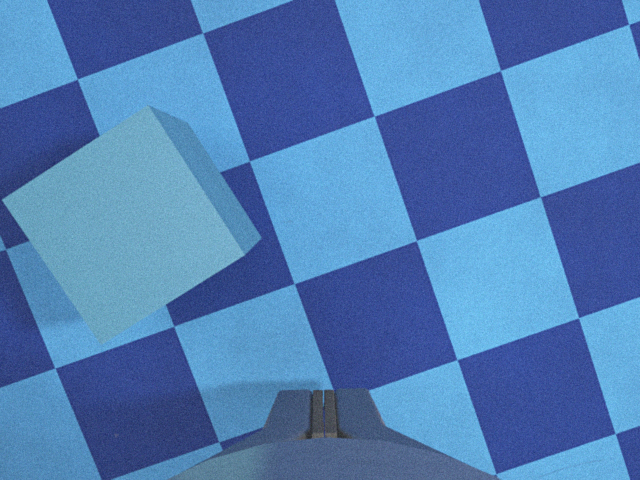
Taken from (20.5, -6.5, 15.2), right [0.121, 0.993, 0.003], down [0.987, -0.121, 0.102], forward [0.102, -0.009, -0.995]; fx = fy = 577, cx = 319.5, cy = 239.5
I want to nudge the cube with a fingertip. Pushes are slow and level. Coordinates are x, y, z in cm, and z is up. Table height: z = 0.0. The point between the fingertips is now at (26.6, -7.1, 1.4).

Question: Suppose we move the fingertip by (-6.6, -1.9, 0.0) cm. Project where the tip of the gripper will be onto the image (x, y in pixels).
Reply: (212, 172)

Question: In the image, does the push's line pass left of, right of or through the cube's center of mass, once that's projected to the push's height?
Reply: Right of it

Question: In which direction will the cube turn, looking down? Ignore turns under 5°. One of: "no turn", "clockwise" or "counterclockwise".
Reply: counterclockwise

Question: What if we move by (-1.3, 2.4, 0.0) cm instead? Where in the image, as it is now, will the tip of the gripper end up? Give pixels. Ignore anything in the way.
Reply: (413, 365)

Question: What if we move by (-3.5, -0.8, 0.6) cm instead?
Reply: (270, 300)
